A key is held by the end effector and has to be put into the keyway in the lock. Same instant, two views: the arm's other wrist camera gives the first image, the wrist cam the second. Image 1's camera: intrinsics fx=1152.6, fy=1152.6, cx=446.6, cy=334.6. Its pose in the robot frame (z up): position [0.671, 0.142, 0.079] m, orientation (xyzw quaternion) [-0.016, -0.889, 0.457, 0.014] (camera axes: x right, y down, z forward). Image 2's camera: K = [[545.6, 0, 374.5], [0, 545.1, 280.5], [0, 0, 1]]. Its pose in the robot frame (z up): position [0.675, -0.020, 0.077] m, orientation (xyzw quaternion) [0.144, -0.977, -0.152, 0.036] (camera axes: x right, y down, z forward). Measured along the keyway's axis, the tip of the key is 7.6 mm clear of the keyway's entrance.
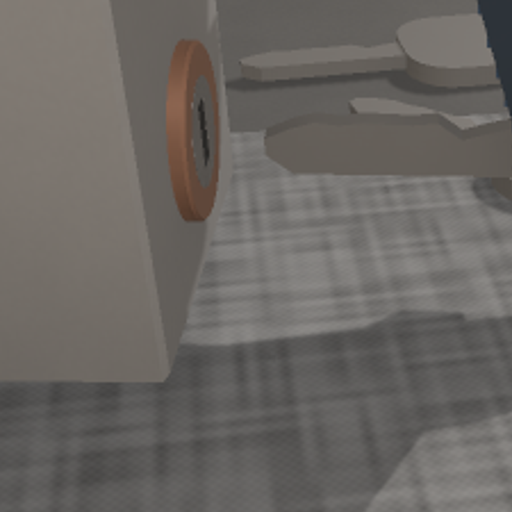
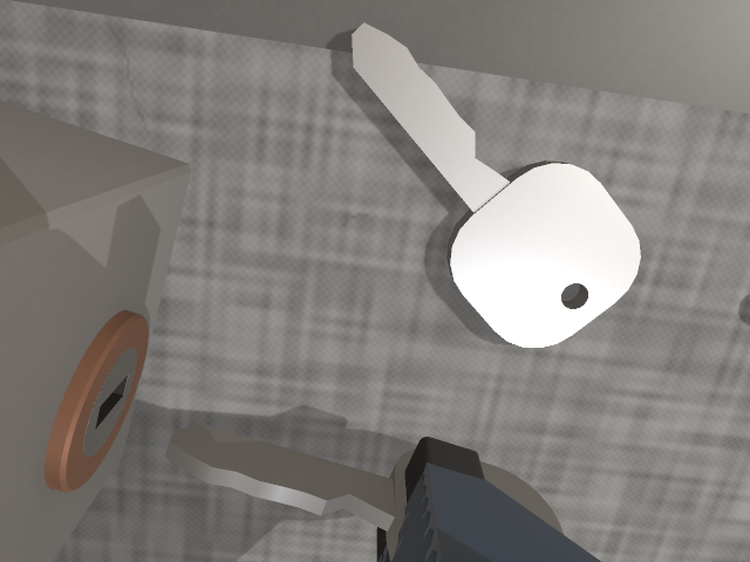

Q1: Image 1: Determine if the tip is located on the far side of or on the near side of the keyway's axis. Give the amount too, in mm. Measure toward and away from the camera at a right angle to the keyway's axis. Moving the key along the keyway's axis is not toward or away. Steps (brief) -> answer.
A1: Image 1: tip at [266, 141], keyway at [203, 132]
Image 2: tip at [170, 443], keyway at [112, 400]
Let g be the gap along the axis, d the offset away from image 1's camera, and s the offset downward in image 1
s ≈ 1.0 mm
In image 1 it looks 6.9 mm out along the axis: 0.98 g + 0.2 d = 6.9
In image 2 it looks 2.9 mm across the axis (down is positive): -0.99 d - 0.16 s = 2.9
Solving: g = 7.7 mm, d = -3.1 mm
So: Near side, 3.1 mm
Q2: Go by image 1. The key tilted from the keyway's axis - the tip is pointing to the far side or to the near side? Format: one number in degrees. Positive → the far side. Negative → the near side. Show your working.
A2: If it were straight, the key would be seen about 82° from end-on
It's seen about 81° from end-on
Its rear end leans 82 - 81 = 1° to the near side, so its tip points to the far side
So: 1
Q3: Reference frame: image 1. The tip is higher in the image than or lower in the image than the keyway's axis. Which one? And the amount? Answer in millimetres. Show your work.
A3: Tip at [266, 141], keyway at [203, 132]
Gap along the axis ≈ 7.6 mm
Pushed straight in, it lands at [198, 141]
Its miss has a component of 9.0 px toward the bottom of the picture
Scale that way ≈ 8.89 px/mm
Offset = 9.0 / 8.89 = 1.0 mm
So: Lower, 1.0 mm
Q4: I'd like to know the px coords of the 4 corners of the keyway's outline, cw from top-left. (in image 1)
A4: [202, 95], [209, 155], [205, 168], [197, 107]
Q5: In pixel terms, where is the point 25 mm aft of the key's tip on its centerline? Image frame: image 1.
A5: [487, 145]
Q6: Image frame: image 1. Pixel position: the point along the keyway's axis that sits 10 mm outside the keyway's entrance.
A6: [290, 132]
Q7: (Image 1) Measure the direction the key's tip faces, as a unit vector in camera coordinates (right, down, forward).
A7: [-1.00, -0.02, 0.01]
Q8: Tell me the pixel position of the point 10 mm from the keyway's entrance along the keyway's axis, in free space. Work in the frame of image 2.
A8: [197, 423]
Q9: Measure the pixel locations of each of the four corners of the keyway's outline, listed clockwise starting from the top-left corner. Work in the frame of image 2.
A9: [128, 373], [123, 395], [94, 430], [99, 406]
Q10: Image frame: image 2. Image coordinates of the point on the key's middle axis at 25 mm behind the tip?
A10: [368, 499]
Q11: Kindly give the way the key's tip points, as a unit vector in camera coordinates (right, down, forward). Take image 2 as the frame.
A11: [-0.94, -0.32, -0.13]
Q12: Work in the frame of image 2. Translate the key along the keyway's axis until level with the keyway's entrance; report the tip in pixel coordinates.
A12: [105, 425]
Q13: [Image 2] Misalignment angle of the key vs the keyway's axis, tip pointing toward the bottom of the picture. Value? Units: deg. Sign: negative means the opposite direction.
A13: -1
